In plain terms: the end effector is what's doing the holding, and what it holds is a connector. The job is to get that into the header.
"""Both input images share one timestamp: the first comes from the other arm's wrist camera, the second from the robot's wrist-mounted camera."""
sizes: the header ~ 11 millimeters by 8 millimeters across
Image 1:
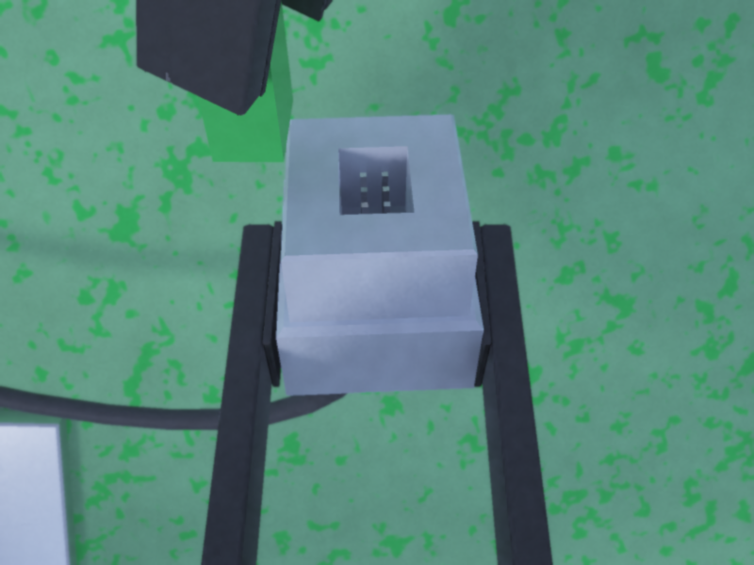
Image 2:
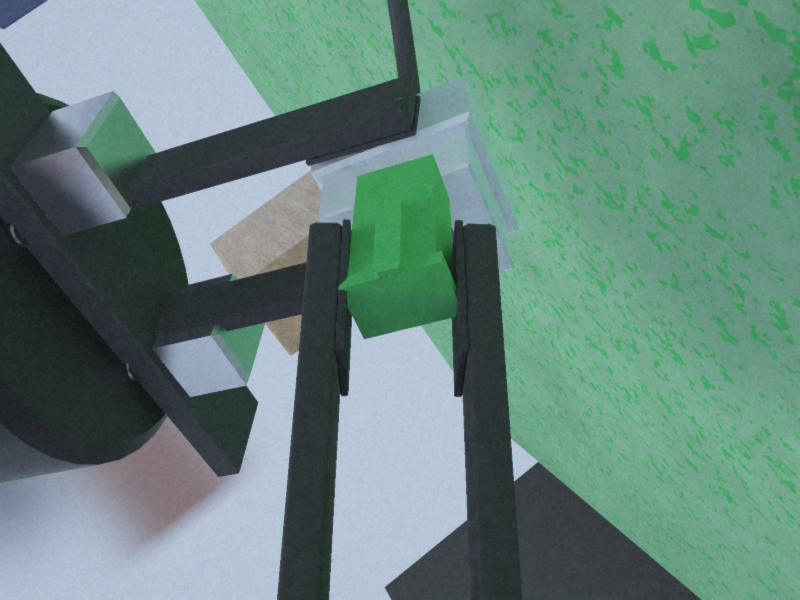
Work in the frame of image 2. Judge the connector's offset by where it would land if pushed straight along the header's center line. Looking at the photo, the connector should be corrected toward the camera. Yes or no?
No
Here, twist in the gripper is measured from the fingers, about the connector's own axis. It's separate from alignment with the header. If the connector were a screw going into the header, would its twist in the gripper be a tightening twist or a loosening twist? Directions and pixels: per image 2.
It would be a loosening twist of 19 degrees.
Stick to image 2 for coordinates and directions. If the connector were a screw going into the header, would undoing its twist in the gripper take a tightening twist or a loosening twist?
It would take a tightening twist of 19 degrees.
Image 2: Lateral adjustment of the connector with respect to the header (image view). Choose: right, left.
Right
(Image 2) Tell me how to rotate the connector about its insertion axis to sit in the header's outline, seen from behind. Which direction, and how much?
Counterclockwise, 4 degrees
